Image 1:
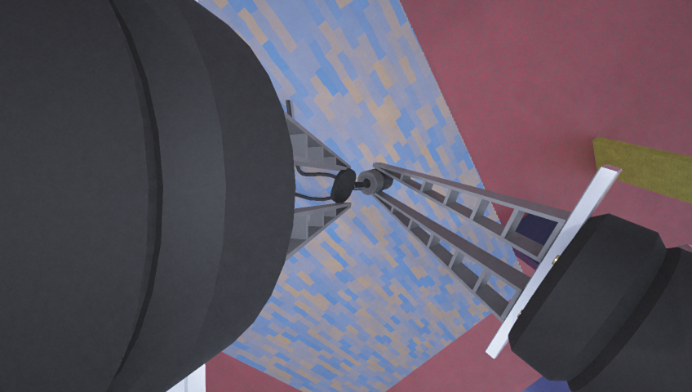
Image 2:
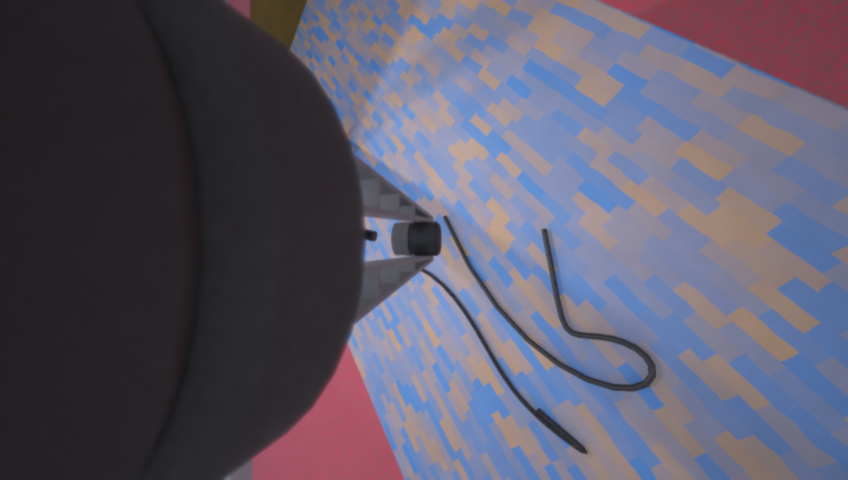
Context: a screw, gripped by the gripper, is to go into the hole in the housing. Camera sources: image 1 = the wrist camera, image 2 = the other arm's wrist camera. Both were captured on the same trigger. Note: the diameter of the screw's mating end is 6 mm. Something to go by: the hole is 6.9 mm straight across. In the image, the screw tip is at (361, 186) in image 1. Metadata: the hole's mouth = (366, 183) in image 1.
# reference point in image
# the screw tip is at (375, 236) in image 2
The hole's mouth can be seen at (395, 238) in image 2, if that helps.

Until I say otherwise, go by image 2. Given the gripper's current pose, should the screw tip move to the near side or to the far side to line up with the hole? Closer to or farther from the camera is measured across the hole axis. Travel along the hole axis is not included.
far side
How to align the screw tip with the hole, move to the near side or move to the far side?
far side
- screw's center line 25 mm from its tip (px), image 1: (338, 186)
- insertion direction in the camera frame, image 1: [0.66, -0.22, 0.72]
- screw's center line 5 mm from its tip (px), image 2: (366, 234)
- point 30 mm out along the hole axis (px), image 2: (345, 239)
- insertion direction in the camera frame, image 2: [0.98, 0.00, -0.21]
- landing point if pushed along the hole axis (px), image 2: (394, 236)
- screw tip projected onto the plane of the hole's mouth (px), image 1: (370, 183)
